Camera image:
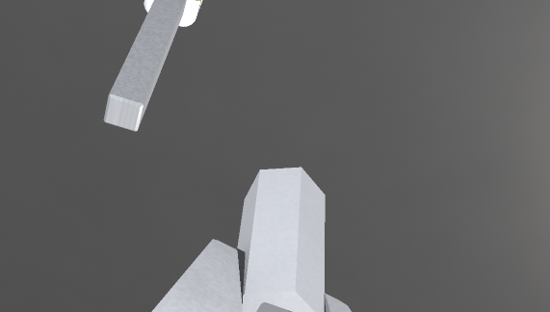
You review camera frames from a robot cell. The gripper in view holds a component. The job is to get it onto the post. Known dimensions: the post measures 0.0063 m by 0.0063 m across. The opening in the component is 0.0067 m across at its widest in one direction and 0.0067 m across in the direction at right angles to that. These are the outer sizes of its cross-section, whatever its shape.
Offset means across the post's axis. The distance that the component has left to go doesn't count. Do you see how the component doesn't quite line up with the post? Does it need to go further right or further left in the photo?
It needs to go further left.
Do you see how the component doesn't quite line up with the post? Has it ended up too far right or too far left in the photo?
It's ended up too far right.
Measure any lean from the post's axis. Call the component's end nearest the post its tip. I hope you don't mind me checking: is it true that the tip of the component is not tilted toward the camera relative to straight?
Yes
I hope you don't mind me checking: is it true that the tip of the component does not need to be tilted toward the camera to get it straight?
No
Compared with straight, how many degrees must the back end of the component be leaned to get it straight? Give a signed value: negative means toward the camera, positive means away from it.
+2°
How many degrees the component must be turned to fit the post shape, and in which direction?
6° counterclockwise
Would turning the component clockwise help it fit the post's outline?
No.
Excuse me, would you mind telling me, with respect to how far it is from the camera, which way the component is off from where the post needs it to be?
Too far from the camera
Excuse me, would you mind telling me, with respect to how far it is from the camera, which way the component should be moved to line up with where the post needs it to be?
Nearer the camera
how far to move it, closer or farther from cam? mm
closer, 3 mm
